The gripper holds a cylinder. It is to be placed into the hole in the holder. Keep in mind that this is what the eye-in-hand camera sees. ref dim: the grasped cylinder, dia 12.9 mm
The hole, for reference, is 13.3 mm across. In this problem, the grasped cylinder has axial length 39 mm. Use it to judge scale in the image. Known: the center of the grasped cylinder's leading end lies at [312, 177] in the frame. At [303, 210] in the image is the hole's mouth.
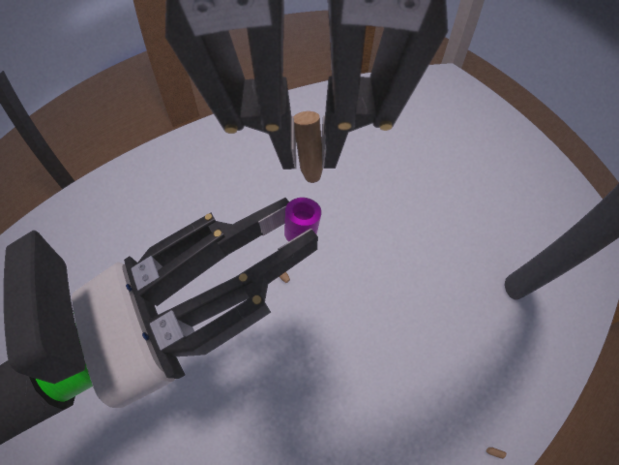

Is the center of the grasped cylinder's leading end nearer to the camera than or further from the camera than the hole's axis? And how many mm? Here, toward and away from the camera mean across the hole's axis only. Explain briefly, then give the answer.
Tip at [312, 177], hole at [303, 210]
Gap along the axis ≈ 21.6 mm
Pushed straight in, it lands at [308, 202]
Its miss has a component of 8.8 px further from the camera
Scale that way ≈ 1.22 px/mm
Offset = 8.8 / 1.22 = 7.2 mm
So: Further, 7.2 mm
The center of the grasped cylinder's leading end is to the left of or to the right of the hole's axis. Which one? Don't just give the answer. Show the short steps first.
Tip at [312, 177], hole at [303, 210]
Gap along the axis ≈ 21.6 mm
Pushed straight in, it lands at [308, 202]
Its miss has a component of 3.7 px to the right
Scale that way ≈ 1.62 px/mm
Offset = 3.7 / 1.62 = 2.3 mm
So: Right
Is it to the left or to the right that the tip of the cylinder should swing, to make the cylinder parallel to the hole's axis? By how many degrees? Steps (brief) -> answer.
Tip at [312, 177]
30 mm back along its center line: [308, 133]
If it were straight, that would be at [320, 134]
The difference has a component of 12.1 px to the left
At about 2.03 px/mm, that's 12.1 / 2.03 = 6.0 mm
Its tail end leans asin(6.0 / 30) = 12° that way, so its tip points to the right
So: Left, 12°
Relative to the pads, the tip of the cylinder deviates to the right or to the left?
Right
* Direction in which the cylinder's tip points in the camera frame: [0.08, 0.59, 0.80]
